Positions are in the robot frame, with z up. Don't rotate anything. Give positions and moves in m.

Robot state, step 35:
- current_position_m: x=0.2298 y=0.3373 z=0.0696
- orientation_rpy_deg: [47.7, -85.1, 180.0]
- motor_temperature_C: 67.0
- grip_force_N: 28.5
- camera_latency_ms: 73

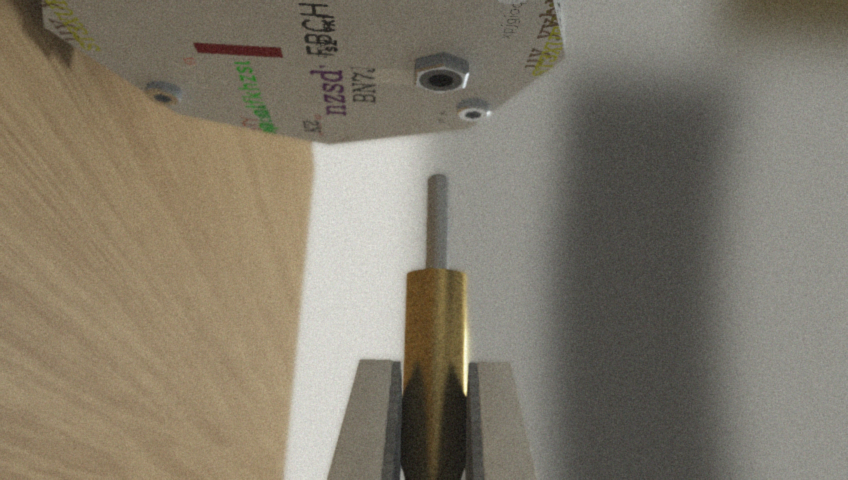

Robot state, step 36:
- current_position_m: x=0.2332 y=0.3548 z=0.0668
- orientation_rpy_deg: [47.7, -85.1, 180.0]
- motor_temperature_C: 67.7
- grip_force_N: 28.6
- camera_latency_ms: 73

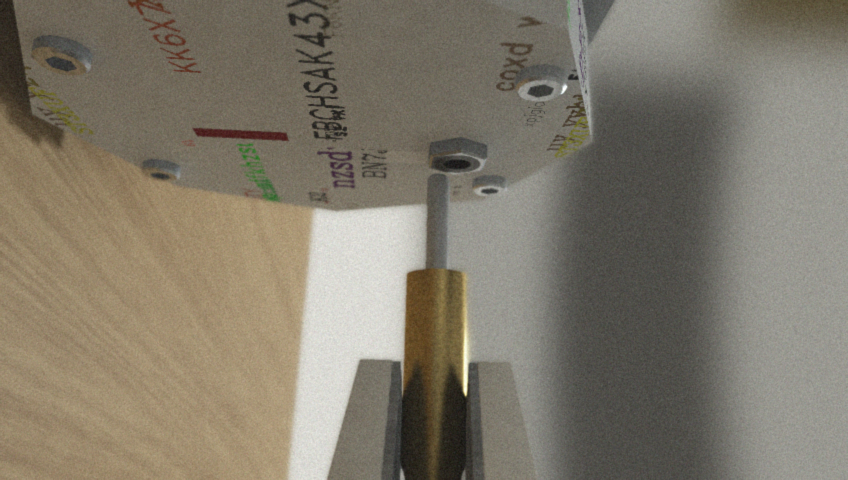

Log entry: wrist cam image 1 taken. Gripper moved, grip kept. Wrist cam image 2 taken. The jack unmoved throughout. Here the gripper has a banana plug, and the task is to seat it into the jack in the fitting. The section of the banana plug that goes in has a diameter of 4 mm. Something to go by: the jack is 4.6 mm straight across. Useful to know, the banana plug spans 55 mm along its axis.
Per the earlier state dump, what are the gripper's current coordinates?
x=0.2332 y=0.3548 z=0.0668

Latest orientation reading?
[47.7, -85.1, 180.0]

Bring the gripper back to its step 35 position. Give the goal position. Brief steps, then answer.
Now at x=0.2332 y=0.3548 z=0.0668
Move by x=-0.0034 y=-0.0175 z=0.0028
x: 0.2332 - 0.0034 = 0.2298
y: 0.3548 - 0.0175 = 0.3373
z: 0.0668 + 0.0028 = 0.0696
=> x=0.2298 y=0.3373 z=0.0696

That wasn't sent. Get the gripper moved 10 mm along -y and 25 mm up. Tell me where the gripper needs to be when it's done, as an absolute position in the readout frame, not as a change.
x=0.2332 y=0.3448 z=0.0918
